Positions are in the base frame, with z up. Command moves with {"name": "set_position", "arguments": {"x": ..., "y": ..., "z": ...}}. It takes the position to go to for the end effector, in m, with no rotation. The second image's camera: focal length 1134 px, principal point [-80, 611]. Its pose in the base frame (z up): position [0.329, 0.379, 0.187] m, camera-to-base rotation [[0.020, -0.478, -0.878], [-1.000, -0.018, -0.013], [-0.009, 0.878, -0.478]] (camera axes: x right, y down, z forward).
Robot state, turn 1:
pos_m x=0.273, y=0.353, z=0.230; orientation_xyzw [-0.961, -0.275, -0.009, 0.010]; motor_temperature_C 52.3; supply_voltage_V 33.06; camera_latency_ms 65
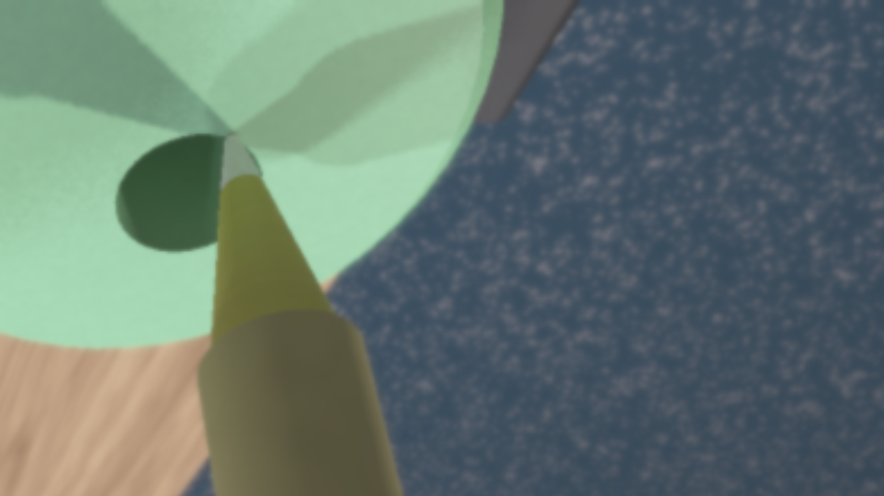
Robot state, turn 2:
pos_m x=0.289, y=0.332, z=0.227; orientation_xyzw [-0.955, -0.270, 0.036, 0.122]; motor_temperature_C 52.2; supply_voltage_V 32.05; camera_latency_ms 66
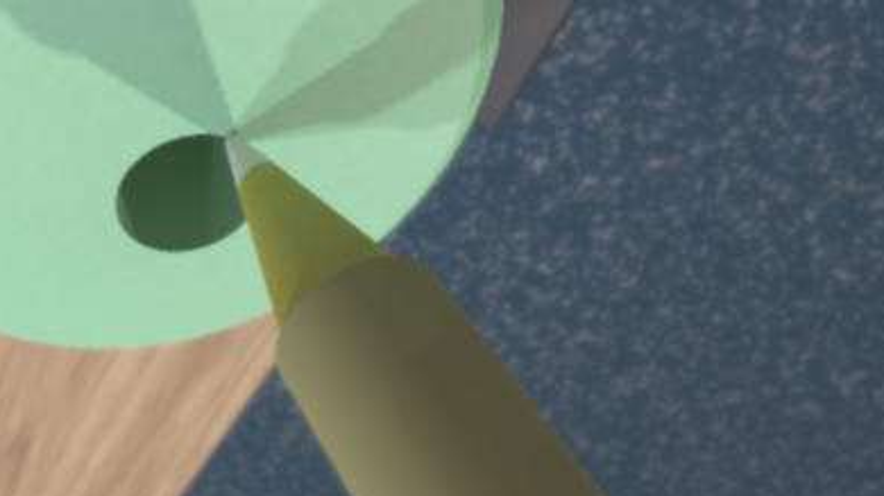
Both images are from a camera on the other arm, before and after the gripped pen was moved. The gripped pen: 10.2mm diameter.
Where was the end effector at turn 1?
x=0.273, y=0.353, z=0.230
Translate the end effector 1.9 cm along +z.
{"name": "set_position", "arguments": {"x": 0.289, "y": 0.332, "z": 0.246}}
